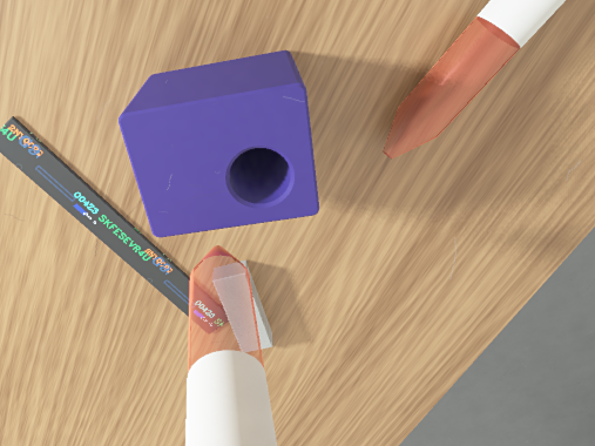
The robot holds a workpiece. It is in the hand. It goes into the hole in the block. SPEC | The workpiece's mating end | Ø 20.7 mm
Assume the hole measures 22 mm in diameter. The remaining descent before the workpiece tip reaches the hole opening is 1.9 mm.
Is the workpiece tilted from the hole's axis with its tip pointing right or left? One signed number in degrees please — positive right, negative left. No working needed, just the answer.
-5
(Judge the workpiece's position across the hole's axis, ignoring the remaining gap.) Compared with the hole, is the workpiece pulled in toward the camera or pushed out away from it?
Pushed out
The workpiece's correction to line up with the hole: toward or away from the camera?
Toward
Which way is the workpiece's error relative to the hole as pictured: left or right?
Left
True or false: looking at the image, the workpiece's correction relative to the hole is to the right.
True
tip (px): [217, 251]
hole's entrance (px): [259, 178]
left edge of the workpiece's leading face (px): [210, 251]
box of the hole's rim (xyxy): [229, 149, 291, 205]
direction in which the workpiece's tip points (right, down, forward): [-0.06, -0.46, 0.88]
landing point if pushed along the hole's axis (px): [218, 248]
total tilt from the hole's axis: 5°
